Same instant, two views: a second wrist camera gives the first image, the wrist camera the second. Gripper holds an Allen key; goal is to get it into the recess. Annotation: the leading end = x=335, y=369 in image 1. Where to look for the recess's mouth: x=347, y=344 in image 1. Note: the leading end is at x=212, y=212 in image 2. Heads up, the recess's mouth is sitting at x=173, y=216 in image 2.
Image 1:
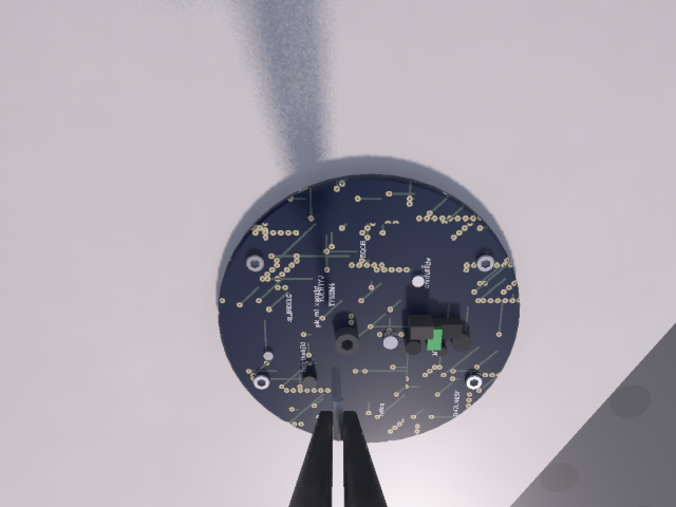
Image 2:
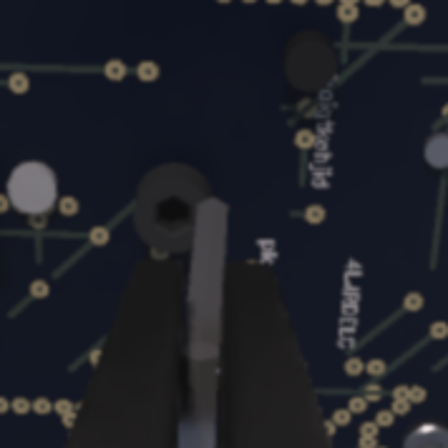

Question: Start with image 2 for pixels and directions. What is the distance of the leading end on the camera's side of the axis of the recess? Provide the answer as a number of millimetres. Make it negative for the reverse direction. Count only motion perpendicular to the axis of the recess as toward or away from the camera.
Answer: 4.1
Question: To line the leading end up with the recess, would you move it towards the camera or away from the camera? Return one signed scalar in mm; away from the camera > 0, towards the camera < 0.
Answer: 4.1
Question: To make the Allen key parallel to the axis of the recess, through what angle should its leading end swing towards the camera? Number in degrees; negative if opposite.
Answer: -1
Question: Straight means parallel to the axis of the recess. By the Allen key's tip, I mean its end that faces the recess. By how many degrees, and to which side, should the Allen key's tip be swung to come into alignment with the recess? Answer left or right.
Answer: 2 degrees, left
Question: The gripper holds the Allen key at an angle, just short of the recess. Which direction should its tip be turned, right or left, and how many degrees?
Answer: Left, 2 degrees
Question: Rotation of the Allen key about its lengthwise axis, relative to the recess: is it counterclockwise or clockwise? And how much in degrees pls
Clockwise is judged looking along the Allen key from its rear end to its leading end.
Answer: 0°
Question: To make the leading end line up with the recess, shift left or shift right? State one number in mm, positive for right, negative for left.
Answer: -3.9
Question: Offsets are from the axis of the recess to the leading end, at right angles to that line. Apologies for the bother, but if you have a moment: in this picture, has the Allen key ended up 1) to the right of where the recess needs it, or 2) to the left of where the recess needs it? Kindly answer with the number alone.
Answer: 1
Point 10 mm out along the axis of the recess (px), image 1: x=347, y=361
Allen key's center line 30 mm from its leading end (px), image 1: x=338, y=427
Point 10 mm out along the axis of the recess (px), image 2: x=170, y=253
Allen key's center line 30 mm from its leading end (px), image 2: x=200, y=354
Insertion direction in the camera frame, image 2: [0.03, -0.49, 0.87]
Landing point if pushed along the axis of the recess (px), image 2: x=212, y=180
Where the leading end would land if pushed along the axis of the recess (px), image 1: x=335, y=355
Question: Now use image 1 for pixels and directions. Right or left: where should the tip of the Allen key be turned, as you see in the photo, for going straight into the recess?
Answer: right
